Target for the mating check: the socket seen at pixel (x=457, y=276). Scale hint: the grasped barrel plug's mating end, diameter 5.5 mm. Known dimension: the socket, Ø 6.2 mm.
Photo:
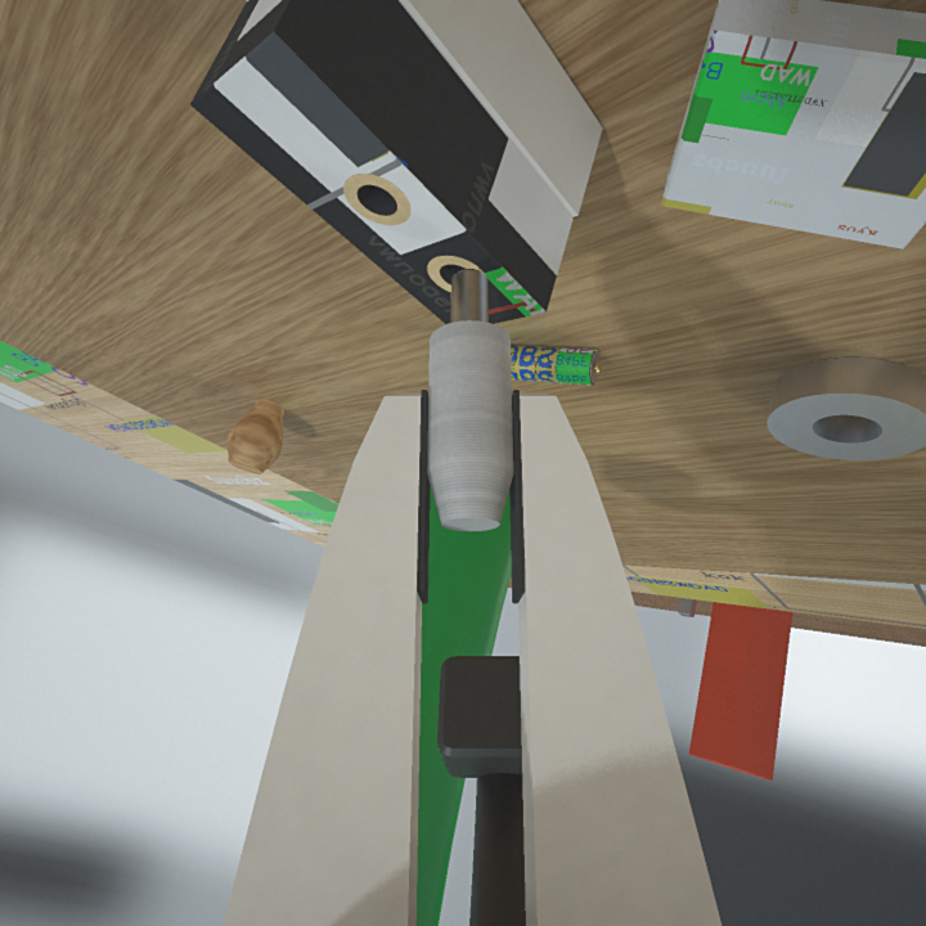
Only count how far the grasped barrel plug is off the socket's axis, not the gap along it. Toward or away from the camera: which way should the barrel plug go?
Away from the camera
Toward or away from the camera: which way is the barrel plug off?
Toward the camera
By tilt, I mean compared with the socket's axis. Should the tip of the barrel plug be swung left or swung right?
It should be swung right.
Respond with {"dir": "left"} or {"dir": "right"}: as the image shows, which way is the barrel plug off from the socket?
{"dir": "right"}
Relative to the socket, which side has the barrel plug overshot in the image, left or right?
Right
